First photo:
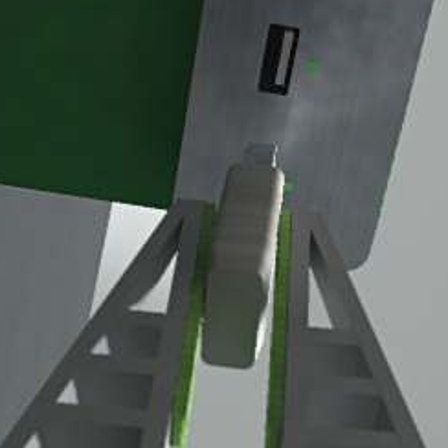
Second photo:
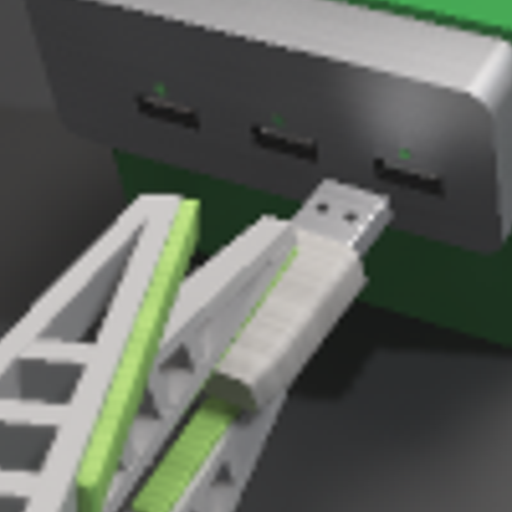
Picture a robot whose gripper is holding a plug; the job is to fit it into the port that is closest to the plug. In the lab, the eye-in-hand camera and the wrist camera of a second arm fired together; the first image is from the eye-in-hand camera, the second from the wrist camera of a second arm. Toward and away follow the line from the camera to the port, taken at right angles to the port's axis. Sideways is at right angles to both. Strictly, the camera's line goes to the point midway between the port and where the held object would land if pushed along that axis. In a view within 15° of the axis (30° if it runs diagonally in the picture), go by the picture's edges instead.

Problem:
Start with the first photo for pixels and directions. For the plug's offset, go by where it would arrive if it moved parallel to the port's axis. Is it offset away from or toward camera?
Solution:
Toward

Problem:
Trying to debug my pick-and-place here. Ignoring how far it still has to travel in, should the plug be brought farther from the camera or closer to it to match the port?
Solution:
Farther

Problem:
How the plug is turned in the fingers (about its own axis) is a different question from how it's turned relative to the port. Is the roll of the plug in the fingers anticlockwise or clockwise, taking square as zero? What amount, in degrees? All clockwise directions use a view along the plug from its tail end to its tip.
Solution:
0°
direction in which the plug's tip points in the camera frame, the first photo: [0.06, -0.34, 0.94]
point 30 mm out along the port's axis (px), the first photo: [244, 297]
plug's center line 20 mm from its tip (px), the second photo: [287, 288]
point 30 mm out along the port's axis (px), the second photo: [318, 311]
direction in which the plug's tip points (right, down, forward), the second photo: [0.47, -0.58, 0.66]
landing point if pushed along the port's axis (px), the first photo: [261, 153]
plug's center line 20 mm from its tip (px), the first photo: [246, 242]
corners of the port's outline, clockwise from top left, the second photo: [373, 156], [442, 175], [444, 197], [376, 179]
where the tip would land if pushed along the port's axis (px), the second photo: [379, 168]
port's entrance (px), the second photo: [408, 177]

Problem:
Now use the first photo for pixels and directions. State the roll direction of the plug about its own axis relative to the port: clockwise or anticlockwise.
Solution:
anticlockwise

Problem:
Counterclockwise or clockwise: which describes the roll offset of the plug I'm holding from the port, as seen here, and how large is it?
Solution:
Counterclockwise, 4°.
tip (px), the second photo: [359, 197]

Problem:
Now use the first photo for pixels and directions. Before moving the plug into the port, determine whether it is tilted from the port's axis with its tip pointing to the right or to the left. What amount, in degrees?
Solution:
3° right

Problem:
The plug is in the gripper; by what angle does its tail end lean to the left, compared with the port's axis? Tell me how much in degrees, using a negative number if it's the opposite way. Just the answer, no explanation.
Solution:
+3

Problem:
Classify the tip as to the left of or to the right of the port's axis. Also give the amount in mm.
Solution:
0.5 mm right

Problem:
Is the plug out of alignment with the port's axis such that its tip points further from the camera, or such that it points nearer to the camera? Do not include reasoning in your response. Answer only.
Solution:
further
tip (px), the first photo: [258, 176]
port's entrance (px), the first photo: [255, 180]
